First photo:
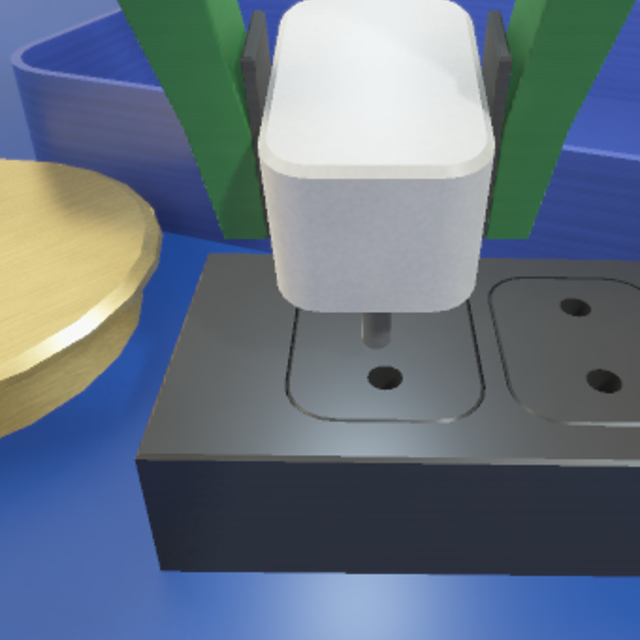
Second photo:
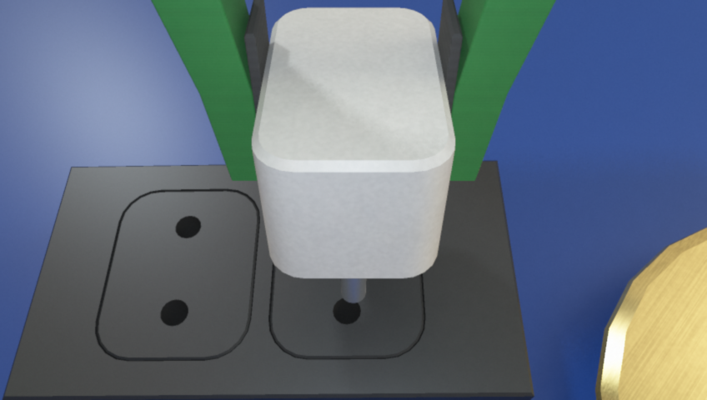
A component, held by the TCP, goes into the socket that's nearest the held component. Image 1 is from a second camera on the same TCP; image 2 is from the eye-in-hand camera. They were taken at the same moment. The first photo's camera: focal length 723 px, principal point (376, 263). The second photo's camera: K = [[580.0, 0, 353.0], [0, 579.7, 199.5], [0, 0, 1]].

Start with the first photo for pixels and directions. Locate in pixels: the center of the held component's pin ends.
(376, 292)
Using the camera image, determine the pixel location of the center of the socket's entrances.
(384, 338)
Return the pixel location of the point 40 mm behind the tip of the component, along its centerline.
(376, 69)
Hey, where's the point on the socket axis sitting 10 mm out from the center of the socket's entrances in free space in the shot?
(386, 288)
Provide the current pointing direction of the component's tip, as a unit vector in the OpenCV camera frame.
[0.00, 0.69, 0.72]
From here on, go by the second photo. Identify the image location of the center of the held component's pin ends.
(353, 252)
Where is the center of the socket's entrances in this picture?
(347, 266)
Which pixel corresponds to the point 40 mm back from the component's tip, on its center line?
(353, 72)
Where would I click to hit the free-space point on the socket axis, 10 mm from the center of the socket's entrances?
(345, 244)
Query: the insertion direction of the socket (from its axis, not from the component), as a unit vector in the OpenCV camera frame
[0.02, 0.51, 0.86]
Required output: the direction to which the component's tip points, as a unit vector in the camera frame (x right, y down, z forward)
[0.00, 0.69, 0.72]
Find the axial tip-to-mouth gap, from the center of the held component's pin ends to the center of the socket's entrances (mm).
8.6 mm
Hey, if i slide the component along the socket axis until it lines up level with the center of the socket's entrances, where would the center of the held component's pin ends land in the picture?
(354, 270)
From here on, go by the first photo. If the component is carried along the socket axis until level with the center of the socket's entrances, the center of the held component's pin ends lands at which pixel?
(375, 334)
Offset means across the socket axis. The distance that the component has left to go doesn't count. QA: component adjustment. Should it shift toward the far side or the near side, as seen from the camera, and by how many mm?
Near side, 1.0 mm
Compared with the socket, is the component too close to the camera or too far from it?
Too far
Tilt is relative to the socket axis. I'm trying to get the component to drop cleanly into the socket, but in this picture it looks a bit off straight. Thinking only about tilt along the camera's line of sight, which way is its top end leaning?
Toward the camera
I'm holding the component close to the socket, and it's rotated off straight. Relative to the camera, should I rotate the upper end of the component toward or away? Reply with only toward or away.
away
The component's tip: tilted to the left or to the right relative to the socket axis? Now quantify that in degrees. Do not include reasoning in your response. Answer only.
right, 1°
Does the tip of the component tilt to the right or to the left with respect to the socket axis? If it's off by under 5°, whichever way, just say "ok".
ok
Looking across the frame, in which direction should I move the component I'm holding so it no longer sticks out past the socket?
To the right.
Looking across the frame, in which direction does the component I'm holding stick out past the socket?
To the left.
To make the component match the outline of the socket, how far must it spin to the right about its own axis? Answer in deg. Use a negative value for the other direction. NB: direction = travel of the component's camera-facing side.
0
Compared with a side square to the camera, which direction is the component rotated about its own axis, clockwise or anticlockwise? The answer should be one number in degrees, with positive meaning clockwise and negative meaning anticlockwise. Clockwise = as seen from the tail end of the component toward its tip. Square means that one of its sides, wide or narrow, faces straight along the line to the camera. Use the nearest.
0
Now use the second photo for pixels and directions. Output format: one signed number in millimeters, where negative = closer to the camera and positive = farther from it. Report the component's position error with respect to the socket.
-1.1
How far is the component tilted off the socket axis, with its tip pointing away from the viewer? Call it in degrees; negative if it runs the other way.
-13
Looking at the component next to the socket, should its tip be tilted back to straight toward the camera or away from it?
Its tip should be tilted back away from the camera.
